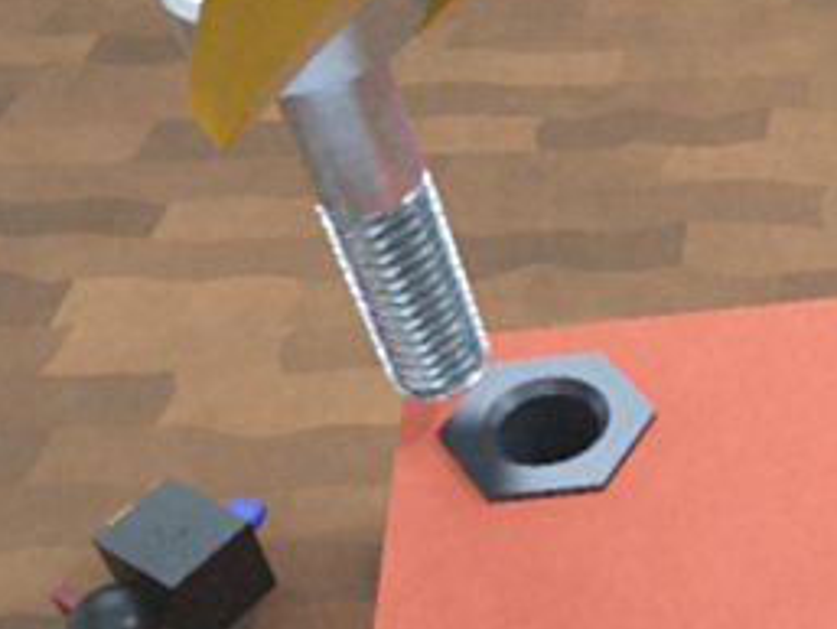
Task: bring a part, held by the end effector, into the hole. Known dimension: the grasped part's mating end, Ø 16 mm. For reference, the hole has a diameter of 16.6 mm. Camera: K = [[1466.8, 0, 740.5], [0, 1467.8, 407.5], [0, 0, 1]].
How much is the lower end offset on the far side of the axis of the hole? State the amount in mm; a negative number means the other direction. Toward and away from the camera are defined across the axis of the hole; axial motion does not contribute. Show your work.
Lower end at [441, 367], hole at [546, 420]
Gap along the axis ≈ 8.2 mm
Pushed straight in, it lands at [451, 405]
Its miss has a component of 37.0 px farther from the camera
Scale that way ≈ 4.21 px/mm
Offset = 37.0 / 4.21 = 8.8 mm
=> 8.8
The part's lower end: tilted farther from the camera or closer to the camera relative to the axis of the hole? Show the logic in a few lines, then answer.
Lower end at [441, 367]
50 mm back along its center line: [341, 105]
If it were straight, that would be at [363, 89]
The difference has a component of 9.6 px closer to the camera
At about 3.83 px/mm, that's 9.6 / 3.83 = 2.5 mm
Its back end leans asin(2.5 / 50) = 3° that way, so its lower end points farther from the camera
=> Farther
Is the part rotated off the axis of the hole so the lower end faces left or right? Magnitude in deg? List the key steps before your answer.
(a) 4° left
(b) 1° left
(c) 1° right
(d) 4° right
Lower end at [441, 367]
50 mm back along its center line: [341, 105]
If it were straight, that would be at [363, 89]
The difference has a component of 25.2 px left
At about 7.69 px/mm, that's 25.2 / 7.69 = 3.3 mm
Its back end leans asin(3.3 / 50) = 4° that way, so its lower end points right
=> d
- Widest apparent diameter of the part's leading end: 93 px
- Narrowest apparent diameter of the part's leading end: 62 px
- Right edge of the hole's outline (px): [596, 407]
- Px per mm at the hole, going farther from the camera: 4.3
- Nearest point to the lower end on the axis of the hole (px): [537, 382]
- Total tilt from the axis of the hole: 5°
